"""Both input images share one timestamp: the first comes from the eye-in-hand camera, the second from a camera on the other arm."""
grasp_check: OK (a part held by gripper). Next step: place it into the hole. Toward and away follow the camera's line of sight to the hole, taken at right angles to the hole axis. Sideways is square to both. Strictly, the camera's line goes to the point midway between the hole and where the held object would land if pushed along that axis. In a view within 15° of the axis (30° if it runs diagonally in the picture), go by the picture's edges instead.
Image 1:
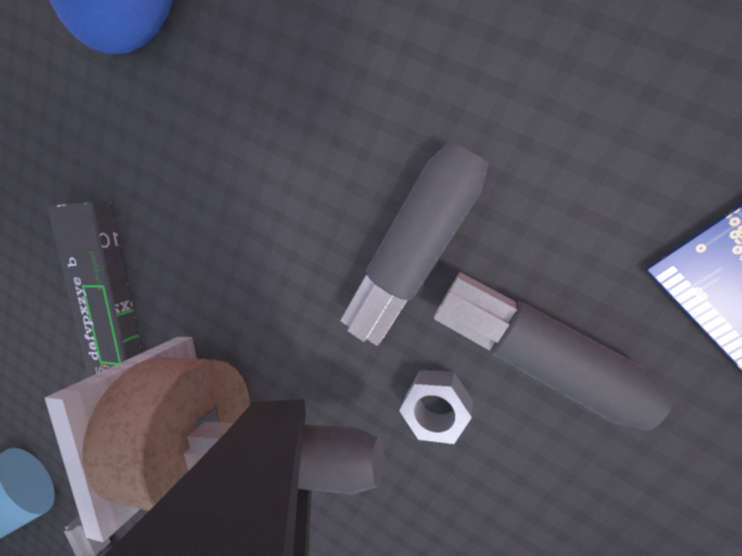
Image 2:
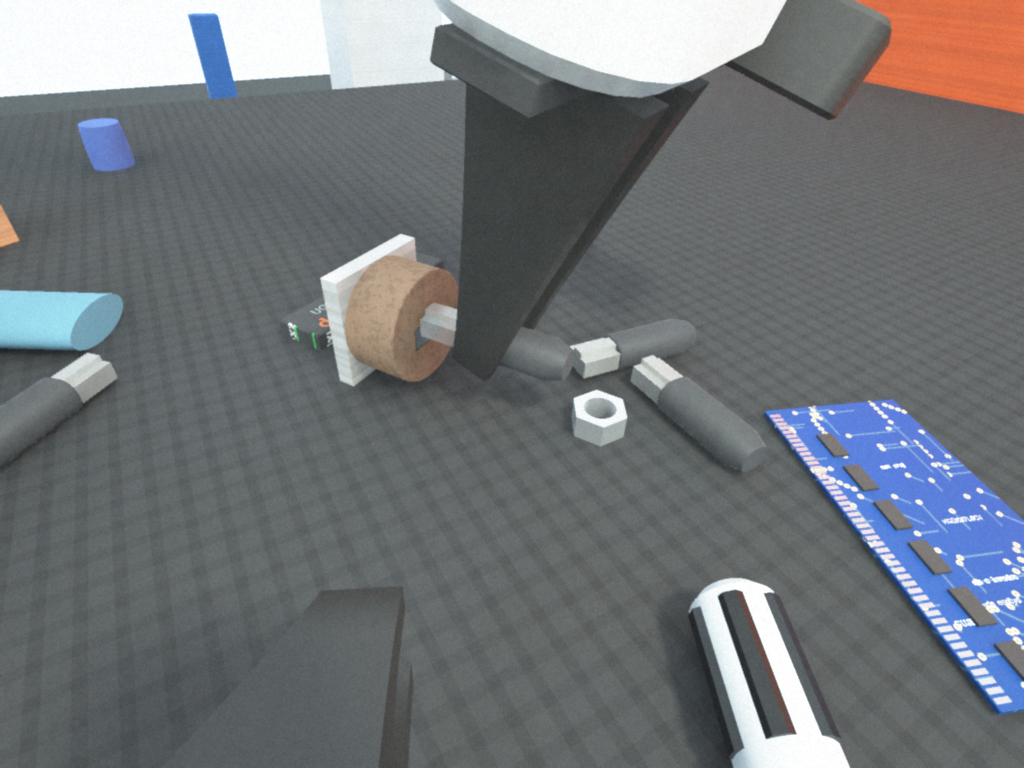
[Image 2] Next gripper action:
Tilt the part's tail end 3 degrees towards the camera, pivoting on its tip. Shift the part 4.3 mm down in the image and 3.4 mm away from the camera. Then push it straight in.
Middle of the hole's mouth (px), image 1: [210, 434]
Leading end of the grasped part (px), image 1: [200, 447]
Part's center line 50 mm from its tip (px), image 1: [374, 461]
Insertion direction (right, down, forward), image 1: [-0.95, 0.03, 0.32]
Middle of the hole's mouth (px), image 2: [426, 331]
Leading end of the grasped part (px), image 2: [429, 319]
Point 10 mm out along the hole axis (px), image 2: [450, 340]
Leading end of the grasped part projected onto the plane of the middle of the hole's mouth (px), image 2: [425, 318]
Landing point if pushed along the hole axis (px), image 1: [195, 447]
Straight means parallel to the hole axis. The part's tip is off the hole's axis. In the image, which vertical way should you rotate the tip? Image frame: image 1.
Up
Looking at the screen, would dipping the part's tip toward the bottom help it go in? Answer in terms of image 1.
No
